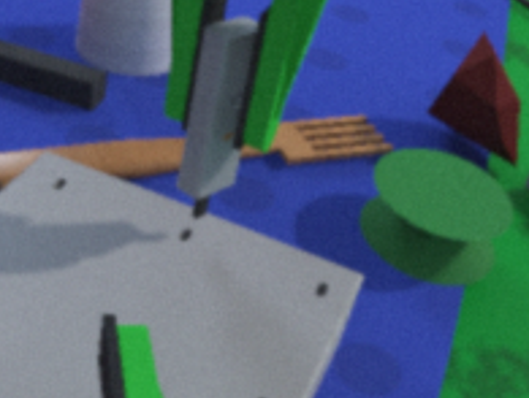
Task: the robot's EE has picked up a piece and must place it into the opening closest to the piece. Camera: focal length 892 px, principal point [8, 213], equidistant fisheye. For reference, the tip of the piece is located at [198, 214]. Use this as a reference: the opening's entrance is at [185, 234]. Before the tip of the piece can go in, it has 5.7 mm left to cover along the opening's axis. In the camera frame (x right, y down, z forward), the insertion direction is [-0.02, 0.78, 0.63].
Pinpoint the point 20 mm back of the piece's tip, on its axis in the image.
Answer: [215, 135]
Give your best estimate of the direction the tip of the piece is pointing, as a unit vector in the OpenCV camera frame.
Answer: [-0.06, 0.81, 0.58]
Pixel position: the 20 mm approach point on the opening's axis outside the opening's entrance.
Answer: [199, 160]
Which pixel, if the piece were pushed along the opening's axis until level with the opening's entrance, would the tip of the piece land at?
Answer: [195, 234]
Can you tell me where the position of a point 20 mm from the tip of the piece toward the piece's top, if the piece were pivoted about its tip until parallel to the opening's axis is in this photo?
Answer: [213, 138]
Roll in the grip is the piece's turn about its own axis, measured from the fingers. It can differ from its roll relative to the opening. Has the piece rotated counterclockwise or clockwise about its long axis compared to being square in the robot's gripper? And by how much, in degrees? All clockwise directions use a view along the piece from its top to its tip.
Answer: Unclear from this view: somewhere between 68° clockwise and 14° clockwise. A closer look or another angle would help.
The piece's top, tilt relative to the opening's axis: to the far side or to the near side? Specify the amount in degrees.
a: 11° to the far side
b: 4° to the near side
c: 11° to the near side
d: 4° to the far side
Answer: d
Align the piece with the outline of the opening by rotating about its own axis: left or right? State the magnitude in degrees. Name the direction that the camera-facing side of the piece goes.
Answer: Unclear from this view: somewhere between 13° left and 41° right. A closer look or another angle would help.
